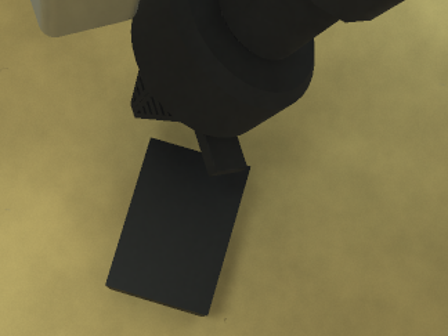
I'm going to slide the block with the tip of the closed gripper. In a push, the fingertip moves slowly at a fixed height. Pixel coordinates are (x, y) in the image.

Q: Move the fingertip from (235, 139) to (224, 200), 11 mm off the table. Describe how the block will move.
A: It slides, and turns clockwise by about 20° (seen from above).
